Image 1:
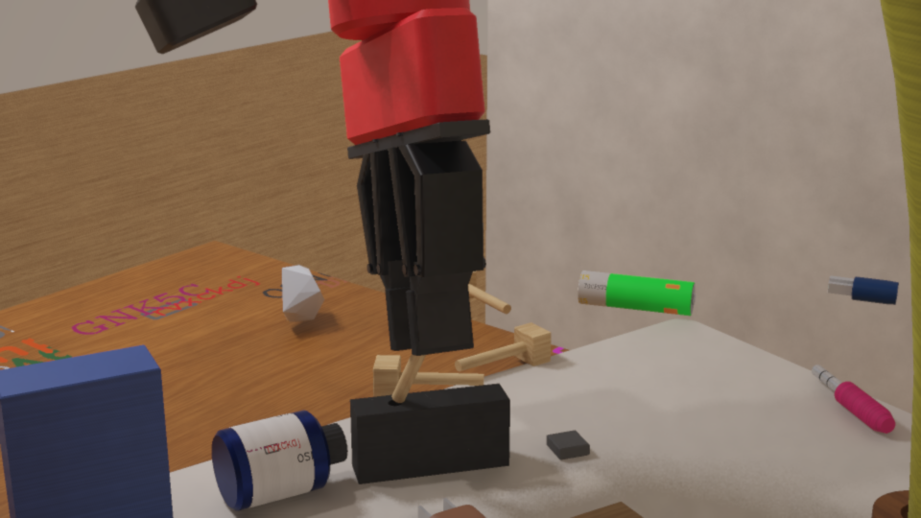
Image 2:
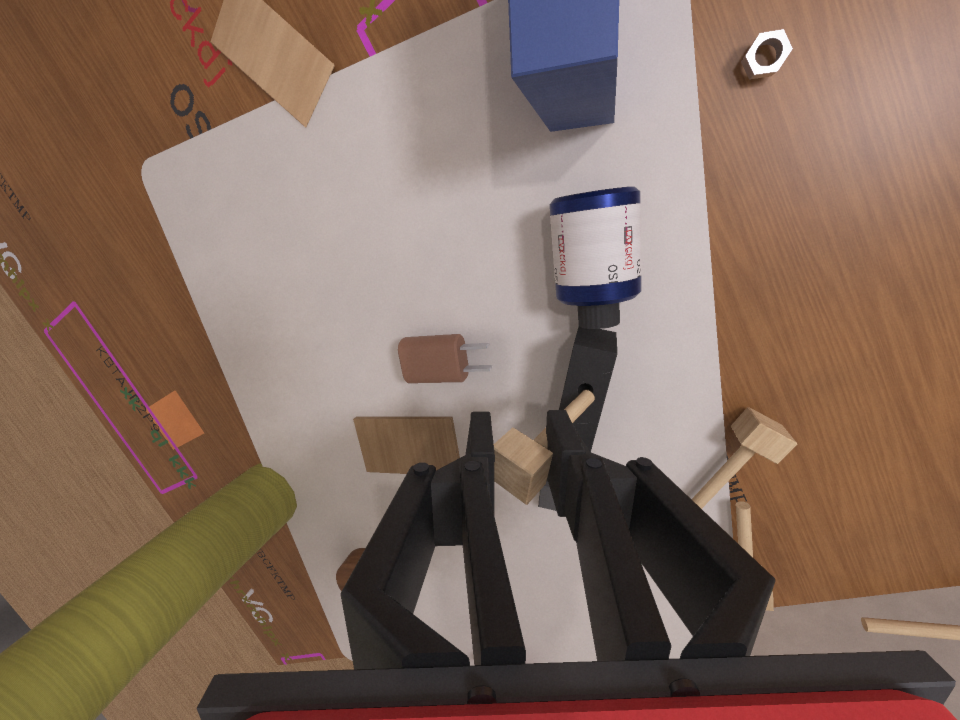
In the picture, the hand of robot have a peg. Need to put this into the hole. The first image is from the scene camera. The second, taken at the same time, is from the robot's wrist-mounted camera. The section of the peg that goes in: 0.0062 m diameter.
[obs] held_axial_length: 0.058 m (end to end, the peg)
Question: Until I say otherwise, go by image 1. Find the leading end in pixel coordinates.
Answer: [398, 397]
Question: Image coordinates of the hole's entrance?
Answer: [395, 402]
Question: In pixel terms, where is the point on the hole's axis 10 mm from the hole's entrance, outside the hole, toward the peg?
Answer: [394, 383]
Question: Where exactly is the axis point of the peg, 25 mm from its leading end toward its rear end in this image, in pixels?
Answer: [415, 361]
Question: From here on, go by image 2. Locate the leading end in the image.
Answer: [588, 396]
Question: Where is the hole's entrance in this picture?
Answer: [585, 390]
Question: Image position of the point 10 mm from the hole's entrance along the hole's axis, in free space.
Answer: [584, 399]
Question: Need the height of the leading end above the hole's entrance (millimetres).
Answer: 2 mm
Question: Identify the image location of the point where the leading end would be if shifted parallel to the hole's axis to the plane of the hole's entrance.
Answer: [588, 394]
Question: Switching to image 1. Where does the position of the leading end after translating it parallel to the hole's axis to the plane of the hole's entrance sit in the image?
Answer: [398, 400]
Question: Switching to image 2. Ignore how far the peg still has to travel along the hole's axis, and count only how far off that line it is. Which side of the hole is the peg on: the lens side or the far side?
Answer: the far side
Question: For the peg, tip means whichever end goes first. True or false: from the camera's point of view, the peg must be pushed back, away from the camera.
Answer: False
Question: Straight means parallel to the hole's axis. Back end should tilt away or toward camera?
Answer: toward
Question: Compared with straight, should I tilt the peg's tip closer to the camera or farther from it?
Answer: Farther from the camera.
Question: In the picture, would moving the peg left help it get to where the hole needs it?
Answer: Yes
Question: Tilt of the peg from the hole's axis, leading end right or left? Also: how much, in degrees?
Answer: Right, 24.1°
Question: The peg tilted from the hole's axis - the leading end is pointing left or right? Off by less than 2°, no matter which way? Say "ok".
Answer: Right
